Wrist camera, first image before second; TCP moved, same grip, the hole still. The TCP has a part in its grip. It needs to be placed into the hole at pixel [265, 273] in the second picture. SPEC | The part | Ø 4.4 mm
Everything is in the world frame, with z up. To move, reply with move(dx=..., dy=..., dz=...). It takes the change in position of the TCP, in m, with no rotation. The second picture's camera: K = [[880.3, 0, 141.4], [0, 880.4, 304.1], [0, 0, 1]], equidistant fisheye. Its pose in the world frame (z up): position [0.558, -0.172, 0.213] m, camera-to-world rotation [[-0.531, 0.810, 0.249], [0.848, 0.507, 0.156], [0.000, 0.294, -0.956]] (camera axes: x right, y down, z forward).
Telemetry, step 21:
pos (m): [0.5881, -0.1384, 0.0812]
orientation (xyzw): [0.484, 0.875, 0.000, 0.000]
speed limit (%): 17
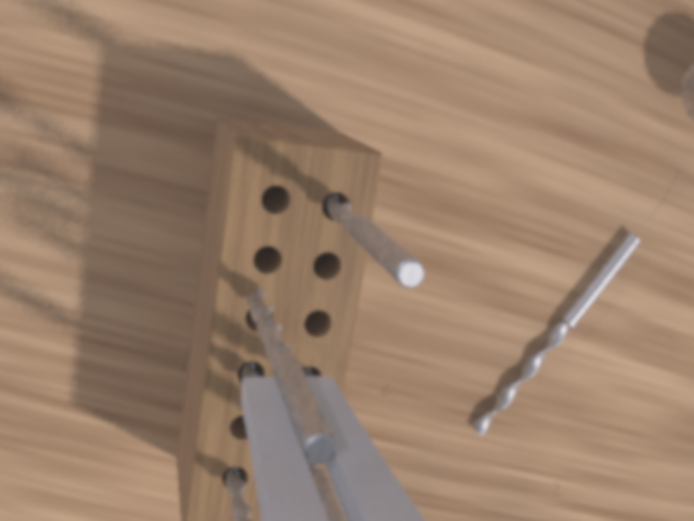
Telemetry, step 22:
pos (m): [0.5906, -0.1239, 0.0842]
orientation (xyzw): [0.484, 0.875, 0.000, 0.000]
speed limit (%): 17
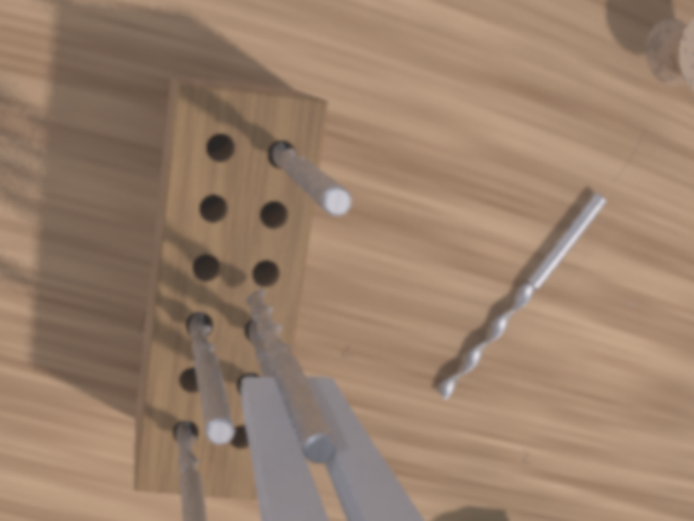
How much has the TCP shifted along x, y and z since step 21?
[0.0025, 0.0145, 0.0030]
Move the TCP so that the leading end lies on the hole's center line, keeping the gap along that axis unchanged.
move(dx=-0.0043, dy=0.0003, dz=0.0000)
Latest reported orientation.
[0.484, 0.875, 0.000, 0.000]
